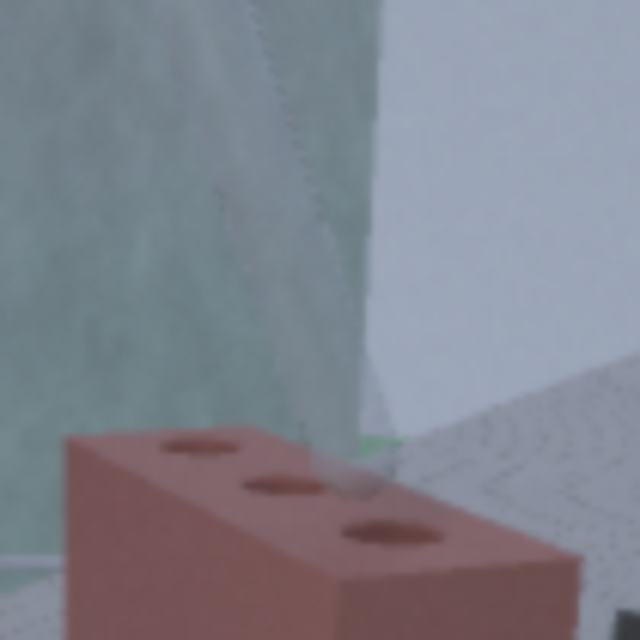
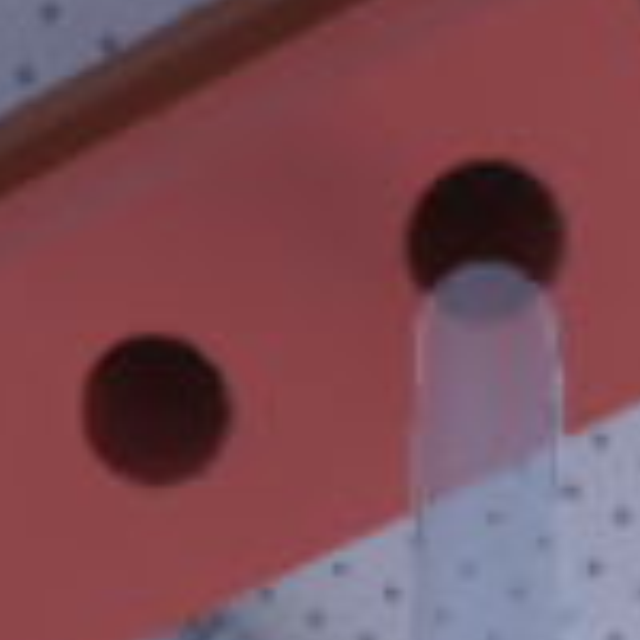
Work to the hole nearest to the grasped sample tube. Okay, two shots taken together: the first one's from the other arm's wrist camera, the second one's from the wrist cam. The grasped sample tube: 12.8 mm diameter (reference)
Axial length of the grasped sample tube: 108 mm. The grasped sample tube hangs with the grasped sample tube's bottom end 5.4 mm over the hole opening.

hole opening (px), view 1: [393, 532]
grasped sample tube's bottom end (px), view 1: [369, 495]
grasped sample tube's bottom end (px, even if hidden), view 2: [485, 299]
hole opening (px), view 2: [484, 244]
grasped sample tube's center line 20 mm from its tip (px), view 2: [487, 433]
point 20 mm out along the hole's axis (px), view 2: [497, 293]
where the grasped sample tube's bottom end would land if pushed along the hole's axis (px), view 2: [482, 285]
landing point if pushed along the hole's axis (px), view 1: [367, 531]
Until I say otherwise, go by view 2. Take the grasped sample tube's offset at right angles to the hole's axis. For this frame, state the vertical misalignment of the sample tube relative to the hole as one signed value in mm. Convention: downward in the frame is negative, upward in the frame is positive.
-3.7 mm
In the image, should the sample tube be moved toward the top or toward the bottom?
Top
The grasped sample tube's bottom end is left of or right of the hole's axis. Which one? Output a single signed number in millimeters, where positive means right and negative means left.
-0.1
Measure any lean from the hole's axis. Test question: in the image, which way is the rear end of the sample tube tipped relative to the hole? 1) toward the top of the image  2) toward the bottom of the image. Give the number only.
2
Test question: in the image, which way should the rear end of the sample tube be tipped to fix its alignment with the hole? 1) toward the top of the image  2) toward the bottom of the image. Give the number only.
1
